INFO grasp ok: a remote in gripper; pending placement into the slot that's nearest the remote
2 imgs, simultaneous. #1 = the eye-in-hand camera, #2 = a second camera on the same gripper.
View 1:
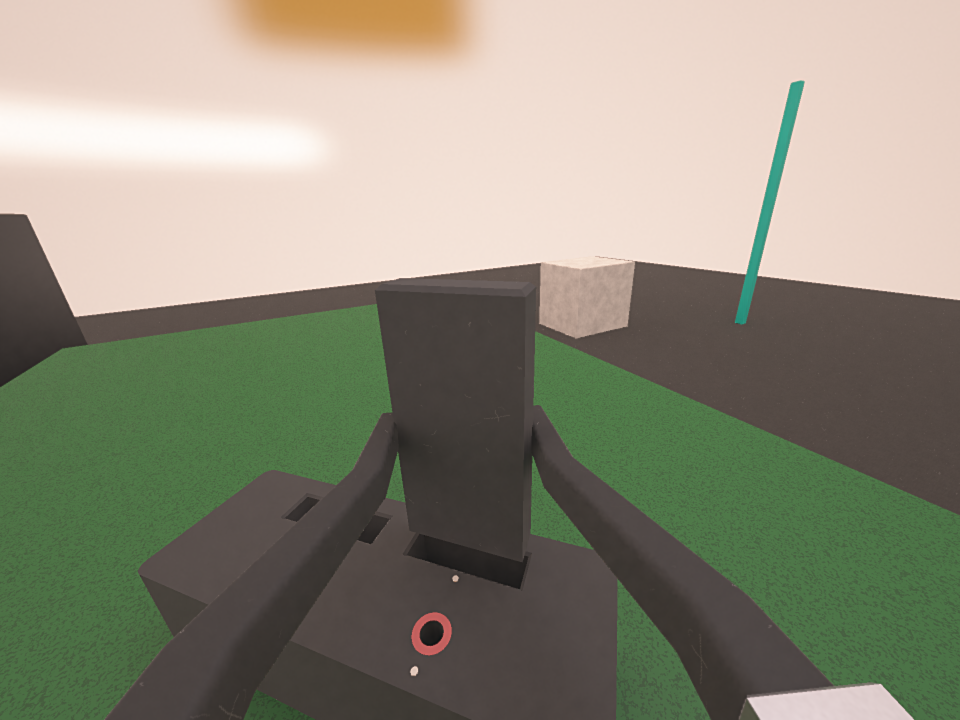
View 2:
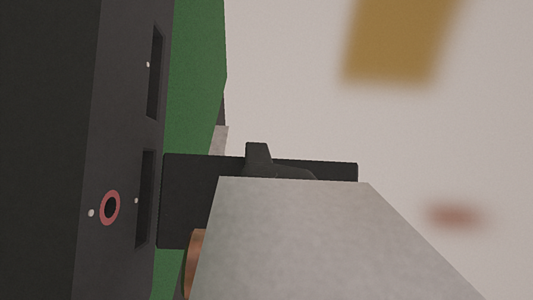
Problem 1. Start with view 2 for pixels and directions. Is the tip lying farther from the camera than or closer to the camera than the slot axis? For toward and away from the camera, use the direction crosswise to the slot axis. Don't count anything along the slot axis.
Farther

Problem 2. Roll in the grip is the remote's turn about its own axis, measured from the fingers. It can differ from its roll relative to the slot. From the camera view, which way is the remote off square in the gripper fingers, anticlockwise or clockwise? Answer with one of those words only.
clockwise
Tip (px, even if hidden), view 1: (469, 534)
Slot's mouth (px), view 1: (466, 553)
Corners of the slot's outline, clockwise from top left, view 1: (422, 526), (528, 554), (519, 587), (406, 553)
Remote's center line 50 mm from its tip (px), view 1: (462, 413)
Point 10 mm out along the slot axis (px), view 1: (465, 532)
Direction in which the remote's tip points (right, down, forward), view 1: [0.03, 0.93, 0.38]
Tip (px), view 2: (163, 198)
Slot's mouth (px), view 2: (146, 197)
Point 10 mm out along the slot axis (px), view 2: (169, 198)
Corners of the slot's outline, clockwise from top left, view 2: (144, 149), (155, 151), (148, 241), (135, 250)
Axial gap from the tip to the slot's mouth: 6.4 mm
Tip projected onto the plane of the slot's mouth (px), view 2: (148, 197)
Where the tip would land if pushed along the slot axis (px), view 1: (470, 548)

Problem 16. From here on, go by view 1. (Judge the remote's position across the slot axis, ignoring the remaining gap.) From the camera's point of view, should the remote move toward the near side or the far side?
Toward the near side.

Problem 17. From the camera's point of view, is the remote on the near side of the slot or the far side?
The far side.
